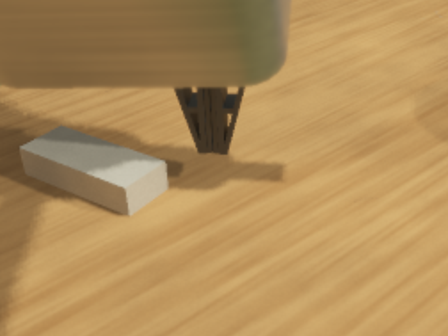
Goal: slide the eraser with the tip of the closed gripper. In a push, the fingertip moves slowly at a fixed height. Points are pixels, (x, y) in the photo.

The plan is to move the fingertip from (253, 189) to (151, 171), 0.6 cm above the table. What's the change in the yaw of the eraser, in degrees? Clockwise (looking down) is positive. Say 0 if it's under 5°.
0
